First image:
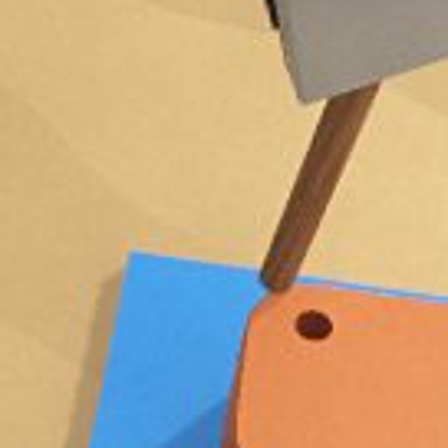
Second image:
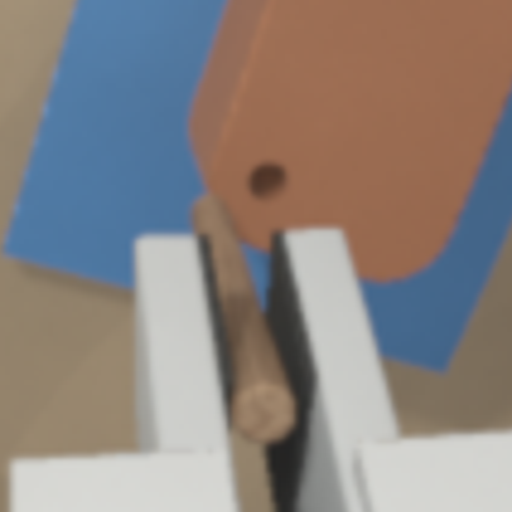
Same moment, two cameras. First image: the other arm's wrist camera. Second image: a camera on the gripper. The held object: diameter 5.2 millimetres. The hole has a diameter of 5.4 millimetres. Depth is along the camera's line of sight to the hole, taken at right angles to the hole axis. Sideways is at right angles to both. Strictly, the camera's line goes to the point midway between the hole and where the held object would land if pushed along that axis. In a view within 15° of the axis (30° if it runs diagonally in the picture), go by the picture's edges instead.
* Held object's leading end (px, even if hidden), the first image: [274, 282]
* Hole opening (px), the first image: [313, 325]
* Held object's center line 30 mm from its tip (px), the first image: [341, 122]
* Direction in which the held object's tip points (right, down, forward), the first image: [-0.14, 0.57, 0.81]
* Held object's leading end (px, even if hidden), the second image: [209, 213]
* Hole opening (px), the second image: [268, 182]
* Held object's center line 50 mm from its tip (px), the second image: [244, 339]
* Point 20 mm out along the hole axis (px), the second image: [296, 241]
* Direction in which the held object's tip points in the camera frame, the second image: [0.06, -0.33, 0.94]
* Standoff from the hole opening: 0.5 mm
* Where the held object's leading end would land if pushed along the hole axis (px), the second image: [208, 212]
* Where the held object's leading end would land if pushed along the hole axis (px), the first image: [273, 284]
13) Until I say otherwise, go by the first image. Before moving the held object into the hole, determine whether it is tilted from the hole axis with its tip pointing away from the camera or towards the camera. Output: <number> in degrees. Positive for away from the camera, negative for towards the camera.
-6
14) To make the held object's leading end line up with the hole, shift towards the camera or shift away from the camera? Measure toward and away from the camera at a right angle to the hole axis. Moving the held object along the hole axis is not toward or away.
Towards
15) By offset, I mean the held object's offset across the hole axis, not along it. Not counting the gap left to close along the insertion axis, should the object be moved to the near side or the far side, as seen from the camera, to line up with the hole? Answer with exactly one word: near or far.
near
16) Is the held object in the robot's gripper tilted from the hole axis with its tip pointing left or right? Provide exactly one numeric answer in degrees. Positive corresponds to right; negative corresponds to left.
-6
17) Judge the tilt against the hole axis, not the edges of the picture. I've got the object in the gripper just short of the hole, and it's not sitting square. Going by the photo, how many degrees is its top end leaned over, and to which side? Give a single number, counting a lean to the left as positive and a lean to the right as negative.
-6°
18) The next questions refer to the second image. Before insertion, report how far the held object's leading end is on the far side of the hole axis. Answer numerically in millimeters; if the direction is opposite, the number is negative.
0.8
